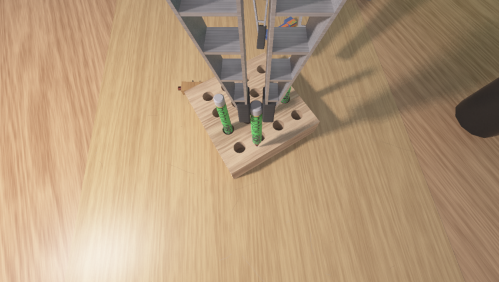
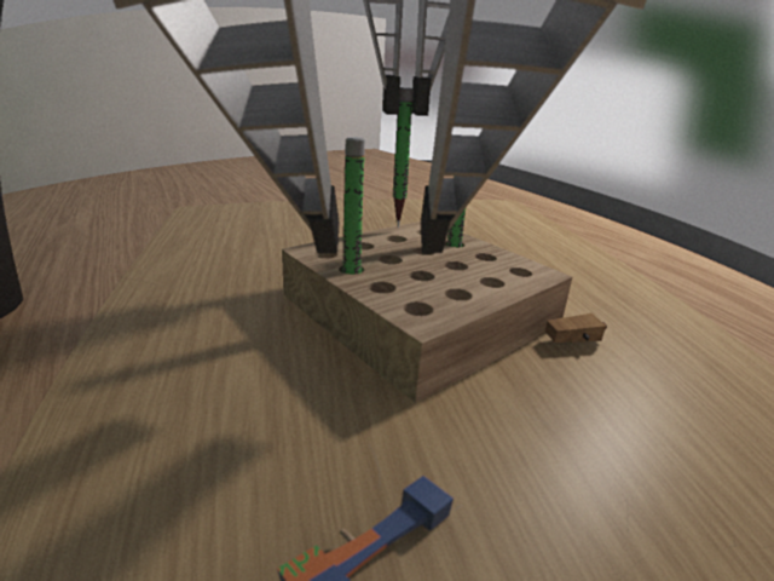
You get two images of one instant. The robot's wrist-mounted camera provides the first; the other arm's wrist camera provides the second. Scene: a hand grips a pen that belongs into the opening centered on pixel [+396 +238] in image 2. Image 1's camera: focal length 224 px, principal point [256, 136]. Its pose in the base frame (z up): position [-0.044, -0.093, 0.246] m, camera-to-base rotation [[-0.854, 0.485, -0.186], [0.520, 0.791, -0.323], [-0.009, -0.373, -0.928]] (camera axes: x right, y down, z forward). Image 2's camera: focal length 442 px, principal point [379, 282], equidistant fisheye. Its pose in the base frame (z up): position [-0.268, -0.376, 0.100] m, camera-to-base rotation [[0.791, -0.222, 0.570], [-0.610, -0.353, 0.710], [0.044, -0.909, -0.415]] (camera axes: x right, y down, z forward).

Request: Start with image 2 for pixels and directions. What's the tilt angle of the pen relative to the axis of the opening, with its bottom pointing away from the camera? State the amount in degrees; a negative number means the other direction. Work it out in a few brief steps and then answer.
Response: If it were straight, the pen would be seen about 73° from end-on
It's seen about 73° from end-on
Its back end leans 73 - 73 = 0°
Answer: 0
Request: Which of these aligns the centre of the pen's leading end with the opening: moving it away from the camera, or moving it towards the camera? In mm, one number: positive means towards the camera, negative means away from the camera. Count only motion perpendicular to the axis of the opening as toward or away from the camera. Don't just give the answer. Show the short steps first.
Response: Image 2: bottom at [397, 228], opening at [396, 238]
Image 1: bottom at [256, 146], opening at [259, 136]
Let g be the gap along the axis, d the offset away from image 2's camera, and s the offset to the right in image 2
s ≈ 0.4 mm
In image 2 it looks 7.1 mm out along the axis: 0.95 g + 0.32 d = 7.1
In image 1 it looks -12.0 mm out along the axis: 0.38 g - 0.92 d + 0.14 s = -12.0
Solving: g = 2.7 mm, d = 14.2 mm
Answer: 14.2
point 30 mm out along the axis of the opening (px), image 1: [259, 125]
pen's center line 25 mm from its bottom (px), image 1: [256, 138]
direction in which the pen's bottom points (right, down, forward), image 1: [0.01, 0.37, 0.93]
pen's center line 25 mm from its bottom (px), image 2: [400, 191]
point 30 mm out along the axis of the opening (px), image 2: [399, 192]
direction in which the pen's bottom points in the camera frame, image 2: [-0.04, 0.91, 0.41]
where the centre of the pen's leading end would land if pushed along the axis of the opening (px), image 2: [397, 232]
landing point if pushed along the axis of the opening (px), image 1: [256, 147]
